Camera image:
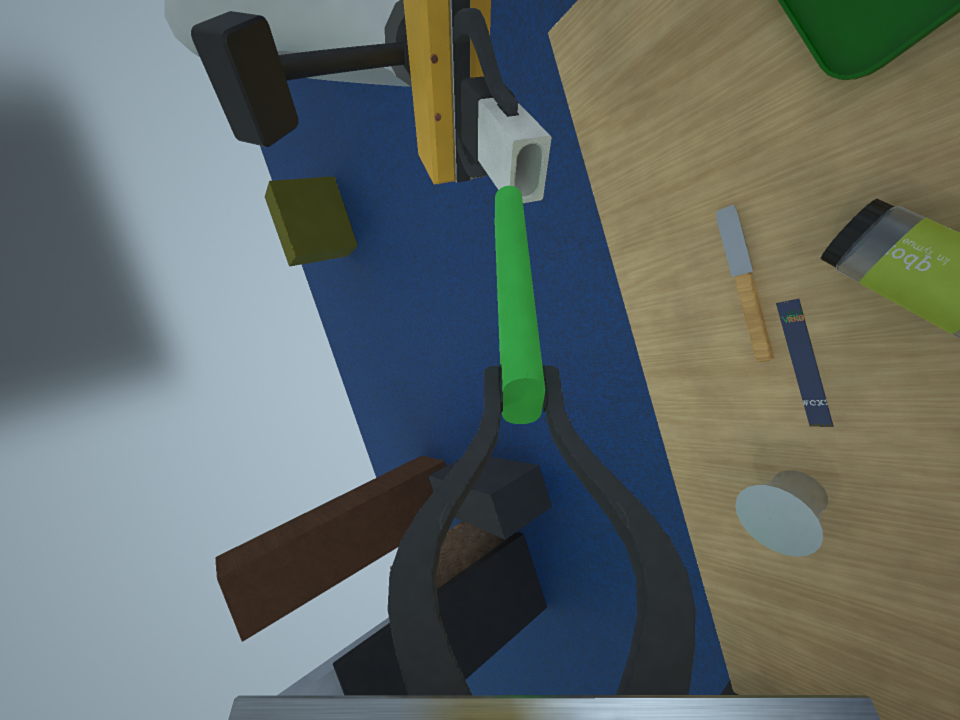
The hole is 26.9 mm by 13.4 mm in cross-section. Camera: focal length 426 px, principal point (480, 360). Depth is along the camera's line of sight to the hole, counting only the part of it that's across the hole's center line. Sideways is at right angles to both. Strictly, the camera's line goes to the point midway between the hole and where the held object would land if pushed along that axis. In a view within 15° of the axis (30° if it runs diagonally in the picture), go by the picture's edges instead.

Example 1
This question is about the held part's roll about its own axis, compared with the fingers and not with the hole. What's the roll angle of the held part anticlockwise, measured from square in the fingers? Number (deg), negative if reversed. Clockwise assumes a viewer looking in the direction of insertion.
0
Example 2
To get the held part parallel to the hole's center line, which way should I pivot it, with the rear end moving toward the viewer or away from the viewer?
away
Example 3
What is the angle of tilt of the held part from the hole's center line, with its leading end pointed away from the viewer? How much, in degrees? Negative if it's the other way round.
12
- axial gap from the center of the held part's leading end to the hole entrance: 13.6 mm
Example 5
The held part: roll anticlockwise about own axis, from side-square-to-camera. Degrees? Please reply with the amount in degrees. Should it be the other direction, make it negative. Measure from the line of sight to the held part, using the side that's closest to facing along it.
-6
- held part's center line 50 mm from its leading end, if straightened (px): (550, 274)
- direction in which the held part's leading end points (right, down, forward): [0.00, -0.77, 0.64]
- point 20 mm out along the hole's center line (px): (545, 192)
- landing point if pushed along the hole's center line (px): (498, 196)
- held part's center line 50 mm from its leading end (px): (513, 277)
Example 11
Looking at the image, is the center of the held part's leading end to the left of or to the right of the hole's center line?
left
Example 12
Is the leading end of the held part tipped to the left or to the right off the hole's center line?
right
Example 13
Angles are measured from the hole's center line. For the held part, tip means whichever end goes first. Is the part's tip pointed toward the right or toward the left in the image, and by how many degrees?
Toward the right, 15°
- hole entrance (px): (528, 172)
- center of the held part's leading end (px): (508, 211)
